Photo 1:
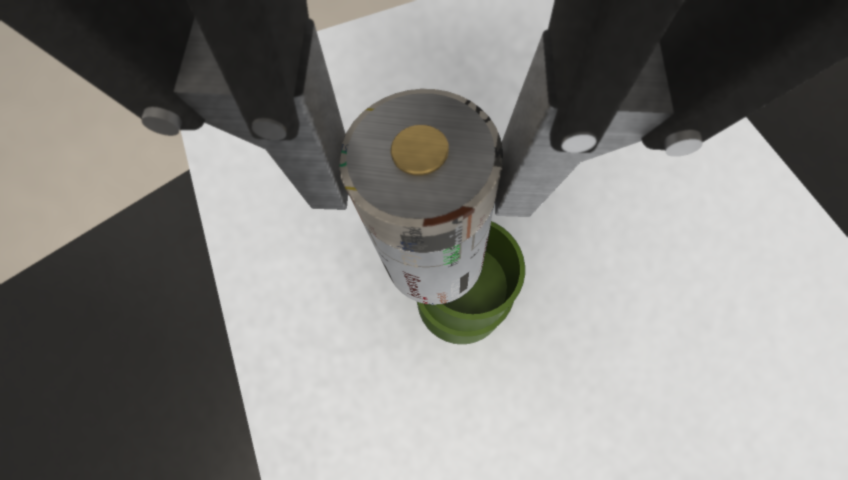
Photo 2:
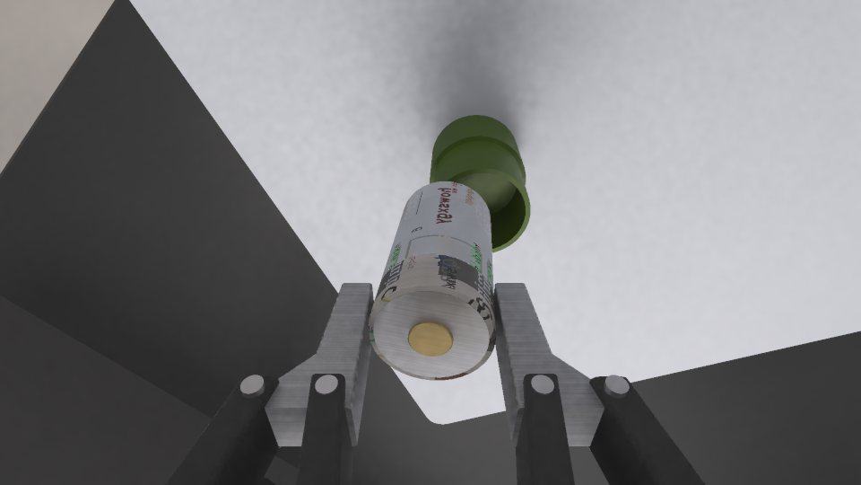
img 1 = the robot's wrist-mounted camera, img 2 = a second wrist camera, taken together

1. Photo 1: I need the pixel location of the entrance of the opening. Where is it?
(471, 265)
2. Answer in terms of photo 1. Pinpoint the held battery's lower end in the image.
(434, 256)
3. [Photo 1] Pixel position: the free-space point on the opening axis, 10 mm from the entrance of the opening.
(473, 256)
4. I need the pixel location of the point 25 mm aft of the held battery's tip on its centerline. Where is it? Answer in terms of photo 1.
(429, 226)
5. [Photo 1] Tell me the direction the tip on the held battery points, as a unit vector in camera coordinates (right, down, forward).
[0.07, 0.38, 0.92]
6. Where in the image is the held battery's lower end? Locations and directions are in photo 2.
(446, 221)
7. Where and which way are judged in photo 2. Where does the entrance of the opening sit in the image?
(480, 214)
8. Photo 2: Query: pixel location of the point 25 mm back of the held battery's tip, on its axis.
(441, 258)
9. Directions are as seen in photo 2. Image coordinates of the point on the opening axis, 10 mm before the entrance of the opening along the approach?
(482, 227)
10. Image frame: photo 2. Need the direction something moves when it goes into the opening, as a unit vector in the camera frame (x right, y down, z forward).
[0.04, -0.55, 0.83]
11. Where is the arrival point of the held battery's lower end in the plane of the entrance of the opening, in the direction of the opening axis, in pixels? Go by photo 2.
(446, 212)
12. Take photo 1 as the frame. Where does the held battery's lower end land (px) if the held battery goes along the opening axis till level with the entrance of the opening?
(433, 263)
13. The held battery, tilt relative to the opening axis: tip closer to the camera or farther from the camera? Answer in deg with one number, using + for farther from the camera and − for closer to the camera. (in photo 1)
-1.3
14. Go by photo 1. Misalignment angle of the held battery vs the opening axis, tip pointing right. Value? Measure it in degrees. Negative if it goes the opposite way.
3.2
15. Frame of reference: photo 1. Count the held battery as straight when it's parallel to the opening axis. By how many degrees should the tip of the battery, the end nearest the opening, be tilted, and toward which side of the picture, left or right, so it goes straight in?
3.2° to the left
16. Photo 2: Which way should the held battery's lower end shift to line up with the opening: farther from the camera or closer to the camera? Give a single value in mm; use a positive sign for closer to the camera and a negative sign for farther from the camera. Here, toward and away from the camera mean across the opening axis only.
-1.6
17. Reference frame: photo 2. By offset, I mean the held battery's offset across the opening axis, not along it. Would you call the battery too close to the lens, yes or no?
Yes
